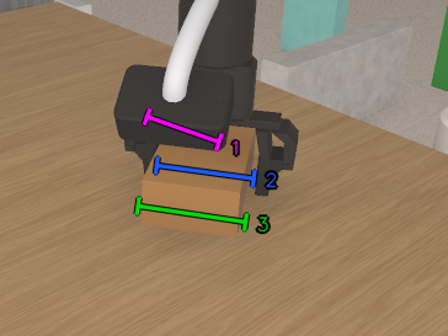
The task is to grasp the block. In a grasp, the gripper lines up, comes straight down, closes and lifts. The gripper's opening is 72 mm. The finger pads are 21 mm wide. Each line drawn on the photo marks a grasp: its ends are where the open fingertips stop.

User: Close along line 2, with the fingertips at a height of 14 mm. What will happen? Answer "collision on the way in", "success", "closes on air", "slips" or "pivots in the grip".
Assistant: success
